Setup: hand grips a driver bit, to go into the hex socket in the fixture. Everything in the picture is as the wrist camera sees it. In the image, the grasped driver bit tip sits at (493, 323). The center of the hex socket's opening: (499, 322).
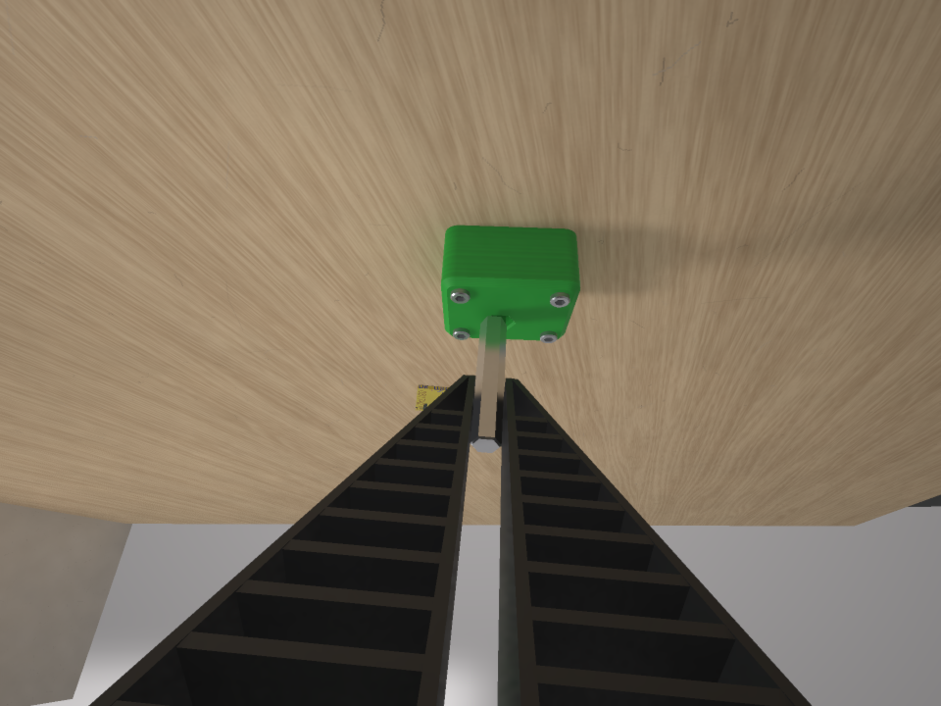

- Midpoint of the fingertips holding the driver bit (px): (489, 394)
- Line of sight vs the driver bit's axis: 44 degrees
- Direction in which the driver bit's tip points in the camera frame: [0.08, -0.73, 0.68]
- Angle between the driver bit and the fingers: 23 degrees
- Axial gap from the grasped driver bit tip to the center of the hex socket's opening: 2.6 mm
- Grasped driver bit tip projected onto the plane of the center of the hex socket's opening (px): (493, 316)
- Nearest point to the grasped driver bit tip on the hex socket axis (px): (499, 330)

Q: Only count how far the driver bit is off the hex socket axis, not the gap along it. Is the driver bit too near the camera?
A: Yes

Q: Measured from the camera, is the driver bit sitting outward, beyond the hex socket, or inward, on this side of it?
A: Inward

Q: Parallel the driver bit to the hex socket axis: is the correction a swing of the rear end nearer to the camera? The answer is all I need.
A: No

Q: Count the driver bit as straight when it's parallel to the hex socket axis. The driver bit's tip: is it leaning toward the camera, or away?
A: away

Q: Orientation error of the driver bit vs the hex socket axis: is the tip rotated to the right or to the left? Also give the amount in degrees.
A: Right, 2 degrees

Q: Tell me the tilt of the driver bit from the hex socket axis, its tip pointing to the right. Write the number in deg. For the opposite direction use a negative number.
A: 2

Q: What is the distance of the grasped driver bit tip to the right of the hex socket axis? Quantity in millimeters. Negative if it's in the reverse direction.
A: -1.8

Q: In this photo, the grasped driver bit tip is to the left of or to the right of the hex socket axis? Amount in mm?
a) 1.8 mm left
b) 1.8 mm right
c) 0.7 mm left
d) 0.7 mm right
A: a
